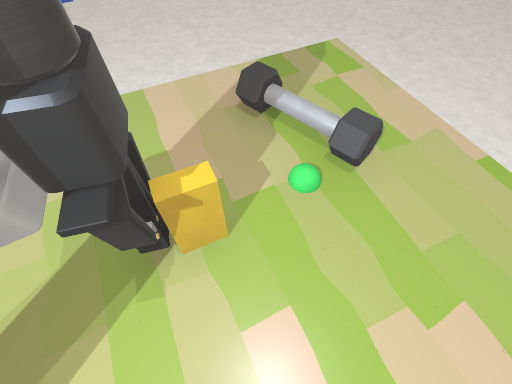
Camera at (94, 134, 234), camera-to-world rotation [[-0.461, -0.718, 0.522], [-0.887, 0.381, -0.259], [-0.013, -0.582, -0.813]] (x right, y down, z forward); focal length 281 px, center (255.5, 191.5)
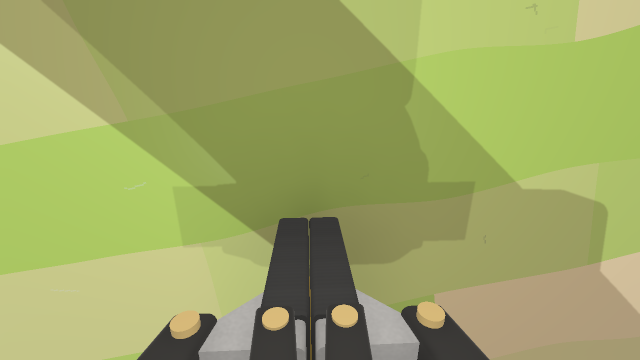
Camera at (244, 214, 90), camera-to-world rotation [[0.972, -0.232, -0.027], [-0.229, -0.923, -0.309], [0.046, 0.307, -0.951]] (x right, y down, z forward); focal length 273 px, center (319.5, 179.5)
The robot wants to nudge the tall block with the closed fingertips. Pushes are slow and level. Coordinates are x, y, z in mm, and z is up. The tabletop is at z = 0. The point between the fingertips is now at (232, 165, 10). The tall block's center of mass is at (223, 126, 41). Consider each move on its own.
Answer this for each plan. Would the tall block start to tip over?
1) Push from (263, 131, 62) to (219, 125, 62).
Yes.
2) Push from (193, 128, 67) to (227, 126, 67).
Yes.
